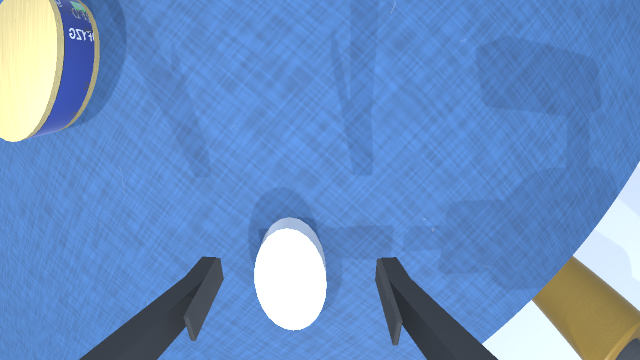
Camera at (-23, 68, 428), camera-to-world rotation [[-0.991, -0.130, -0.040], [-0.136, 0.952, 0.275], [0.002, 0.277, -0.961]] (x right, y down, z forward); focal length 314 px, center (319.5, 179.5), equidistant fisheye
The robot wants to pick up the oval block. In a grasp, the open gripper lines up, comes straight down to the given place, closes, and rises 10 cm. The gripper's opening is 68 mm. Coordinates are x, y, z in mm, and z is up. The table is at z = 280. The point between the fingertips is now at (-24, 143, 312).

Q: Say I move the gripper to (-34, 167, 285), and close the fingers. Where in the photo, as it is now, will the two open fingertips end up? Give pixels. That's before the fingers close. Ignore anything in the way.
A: (252, 281) and (375, 280)

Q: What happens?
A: It's held firmly, and lifts cleanly.

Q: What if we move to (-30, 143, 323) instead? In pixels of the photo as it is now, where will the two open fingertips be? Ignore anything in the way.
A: (229, 283) and (393, 283)
